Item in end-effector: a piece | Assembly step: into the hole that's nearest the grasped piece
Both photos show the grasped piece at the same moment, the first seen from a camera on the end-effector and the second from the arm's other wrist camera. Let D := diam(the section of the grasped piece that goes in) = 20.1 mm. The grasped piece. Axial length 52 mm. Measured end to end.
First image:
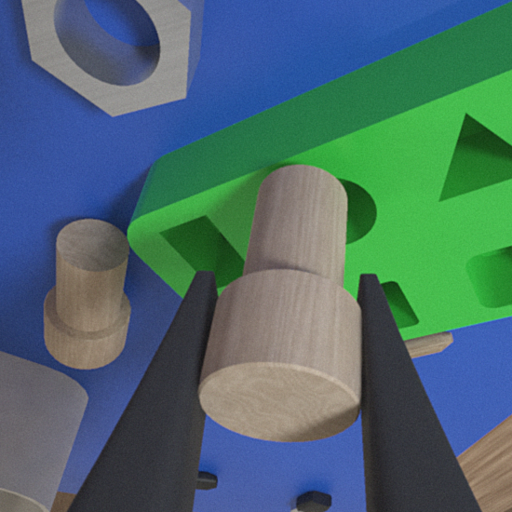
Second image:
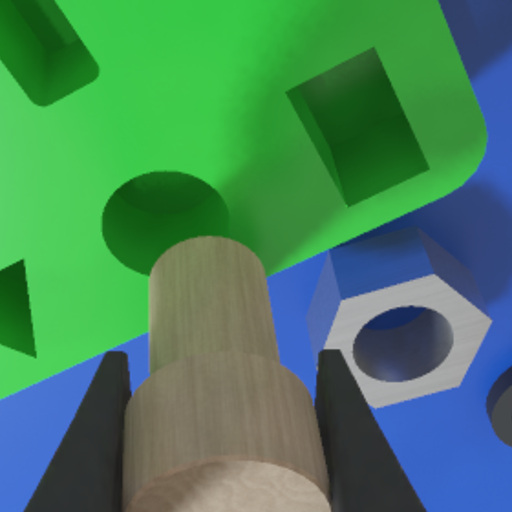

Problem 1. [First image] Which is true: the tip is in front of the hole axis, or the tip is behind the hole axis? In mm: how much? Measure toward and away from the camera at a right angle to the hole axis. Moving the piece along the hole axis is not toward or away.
8.1 mm in front

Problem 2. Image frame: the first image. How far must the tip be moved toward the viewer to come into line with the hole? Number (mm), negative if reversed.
-8.1

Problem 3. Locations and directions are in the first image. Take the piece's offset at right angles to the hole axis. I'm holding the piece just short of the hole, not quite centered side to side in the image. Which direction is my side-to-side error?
Leftward.

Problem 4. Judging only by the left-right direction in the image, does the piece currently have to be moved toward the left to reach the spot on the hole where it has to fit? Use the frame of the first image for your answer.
No
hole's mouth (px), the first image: [331, 214]
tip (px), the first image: [302, 201]
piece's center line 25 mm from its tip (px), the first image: [292, 286]
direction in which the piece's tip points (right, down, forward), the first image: [0.07, -0.80, 0.59]
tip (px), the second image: [207, 284]
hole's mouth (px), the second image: [166, 226]
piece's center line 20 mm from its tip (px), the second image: [214, 363]
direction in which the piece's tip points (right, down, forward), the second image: [-0.08, -0.63, 0.77]
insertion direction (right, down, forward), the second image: [-0.07, -0.63, 0.77]
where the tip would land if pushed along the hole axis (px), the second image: [206, 264]
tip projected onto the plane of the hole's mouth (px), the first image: [304, 185]
